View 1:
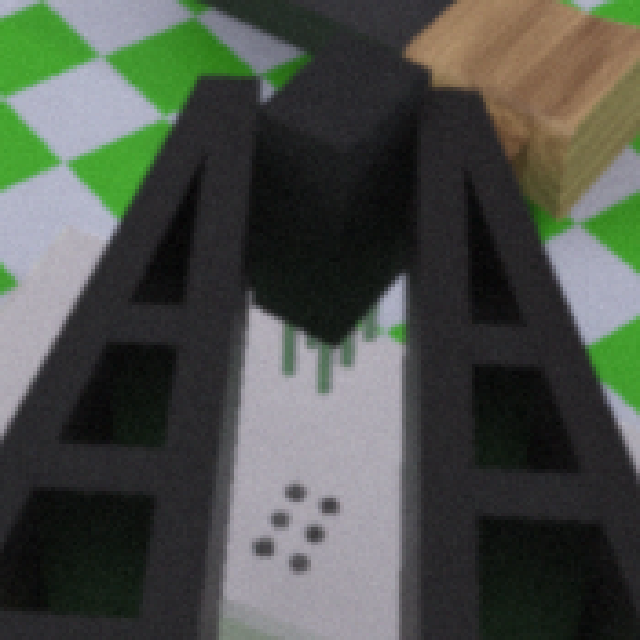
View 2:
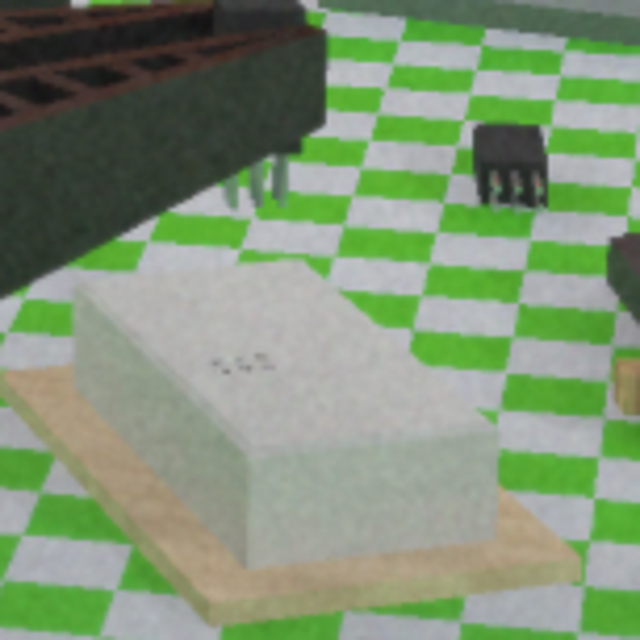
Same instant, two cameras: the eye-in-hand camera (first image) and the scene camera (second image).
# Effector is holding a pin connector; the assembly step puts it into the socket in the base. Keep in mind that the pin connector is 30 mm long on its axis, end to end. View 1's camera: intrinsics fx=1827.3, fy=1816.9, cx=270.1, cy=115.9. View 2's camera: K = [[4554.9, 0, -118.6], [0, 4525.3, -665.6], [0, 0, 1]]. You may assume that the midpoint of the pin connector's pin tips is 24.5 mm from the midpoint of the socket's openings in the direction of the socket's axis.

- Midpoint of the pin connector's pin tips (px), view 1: [329, 352]
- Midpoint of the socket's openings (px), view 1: [297, 526]
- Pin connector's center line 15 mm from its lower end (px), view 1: [336, 227]
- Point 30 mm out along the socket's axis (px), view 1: [307, 308]
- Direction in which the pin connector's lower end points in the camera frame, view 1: [-0.02, 0.75, 0.66]
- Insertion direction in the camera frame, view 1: [-0.02, 0.75, 0.66]
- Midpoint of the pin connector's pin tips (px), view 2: [255, 202]
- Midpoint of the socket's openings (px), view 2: [241, 363]
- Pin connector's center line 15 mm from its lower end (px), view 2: [257, 101]
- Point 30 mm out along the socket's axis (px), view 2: [245, 161]
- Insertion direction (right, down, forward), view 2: [-0.01, 0.99, 0.14]
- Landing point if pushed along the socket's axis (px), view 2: [251, 367]
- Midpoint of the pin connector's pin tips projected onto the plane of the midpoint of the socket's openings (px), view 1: [319, 526]
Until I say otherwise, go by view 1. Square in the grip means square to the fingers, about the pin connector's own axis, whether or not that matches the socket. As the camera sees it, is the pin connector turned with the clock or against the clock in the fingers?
with
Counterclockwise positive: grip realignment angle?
+31.0°
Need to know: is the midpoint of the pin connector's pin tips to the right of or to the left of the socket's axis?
Right
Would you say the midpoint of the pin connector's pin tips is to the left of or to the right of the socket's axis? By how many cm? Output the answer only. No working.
Right, 0.20 cm
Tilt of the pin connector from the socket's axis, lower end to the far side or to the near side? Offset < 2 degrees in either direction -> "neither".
neither
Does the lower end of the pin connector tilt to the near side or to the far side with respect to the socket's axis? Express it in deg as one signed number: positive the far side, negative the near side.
0.0
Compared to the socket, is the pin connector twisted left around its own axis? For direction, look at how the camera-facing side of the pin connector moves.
Yes
